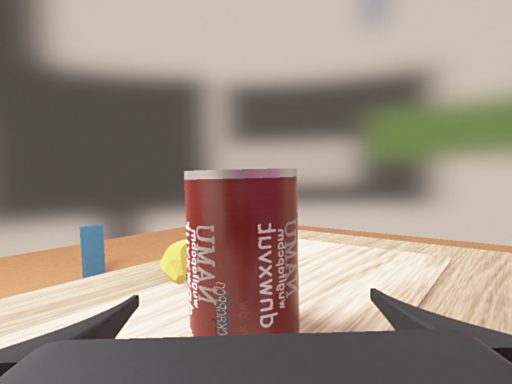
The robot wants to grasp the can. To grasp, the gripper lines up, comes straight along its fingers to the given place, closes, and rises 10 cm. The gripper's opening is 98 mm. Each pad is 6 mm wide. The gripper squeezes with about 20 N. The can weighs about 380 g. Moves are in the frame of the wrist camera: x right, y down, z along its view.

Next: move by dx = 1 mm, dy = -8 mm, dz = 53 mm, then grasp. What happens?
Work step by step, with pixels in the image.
Open fingertips: (172, 256) and (339, 252)
Their height above the table: 60 mm
Way in: clear.
The fingers overlap it by 8 mm from their tips.
They only catch its edge, so the first finger pushes it aside.
Answer: A finger catches its edge, and pushes it aside.
